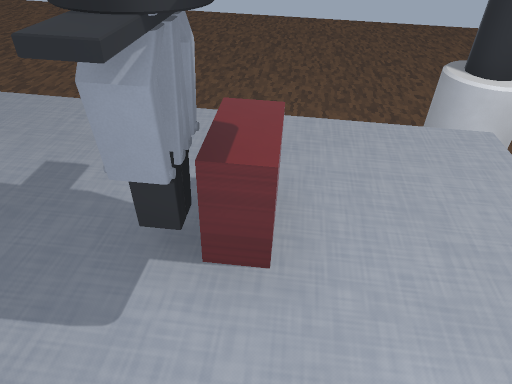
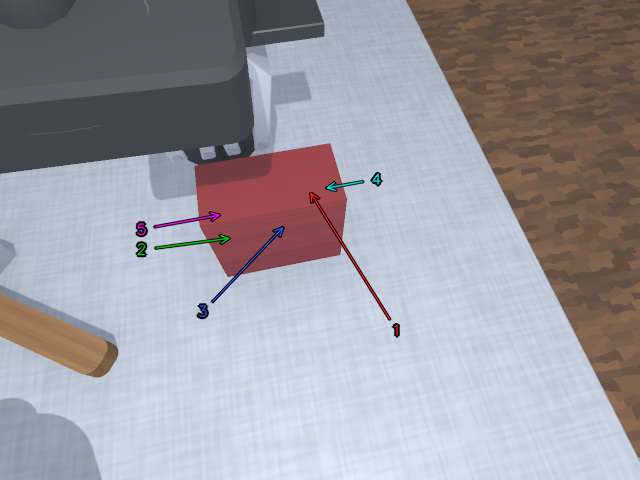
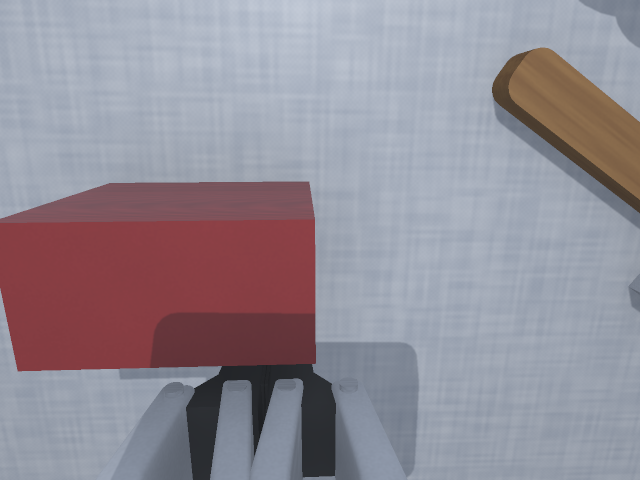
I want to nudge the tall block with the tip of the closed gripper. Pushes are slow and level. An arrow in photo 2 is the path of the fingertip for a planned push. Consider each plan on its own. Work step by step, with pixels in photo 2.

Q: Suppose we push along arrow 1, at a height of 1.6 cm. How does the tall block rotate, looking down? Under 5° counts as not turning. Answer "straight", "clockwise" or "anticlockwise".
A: Center of mass: (275, 215)
Path: (389, 318) to (310, 193)
Looking along the push, its line passes 2.8 cm right of the center of mass.
Pushing on the right turns it counterclockwise.
Answer: anticlockwise

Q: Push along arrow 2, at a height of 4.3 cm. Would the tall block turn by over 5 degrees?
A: Center of mass: (275, 215)
Path: (155, 248) to (228, 238)
Looking along the push, its line passes 1.8 cm right of the center of mass.
Pushing on the right turns it counterclockwise.
Answer: Yes.
